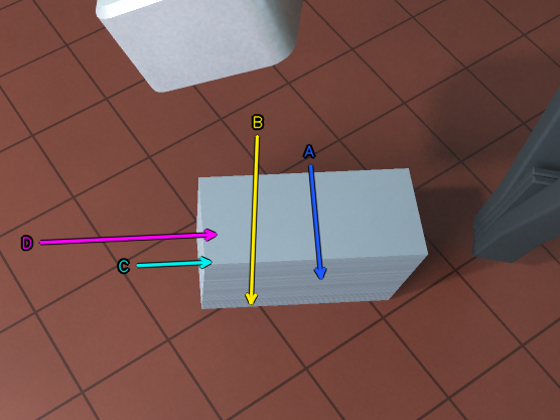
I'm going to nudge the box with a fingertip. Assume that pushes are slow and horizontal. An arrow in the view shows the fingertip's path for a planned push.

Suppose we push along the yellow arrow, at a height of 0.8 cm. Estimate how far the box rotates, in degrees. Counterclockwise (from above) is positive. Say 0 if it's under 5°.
58
